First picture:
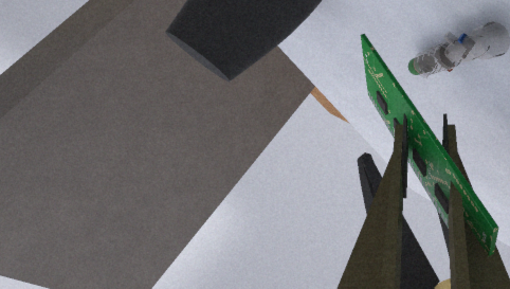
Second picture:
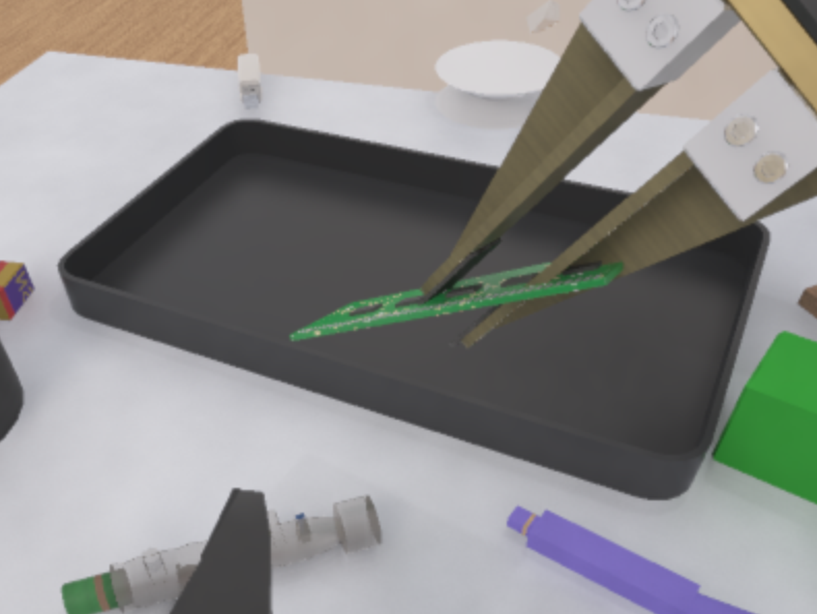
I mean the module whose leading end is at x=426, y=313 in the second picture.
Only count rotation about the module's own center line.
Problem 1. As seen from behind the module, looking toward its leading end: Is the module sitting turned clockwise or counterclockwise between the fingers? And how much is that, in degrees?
Counterclockwise, 29°
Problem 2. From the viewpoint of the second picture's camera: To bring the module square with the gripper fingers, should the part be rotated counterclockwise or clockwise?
Counterclockwise
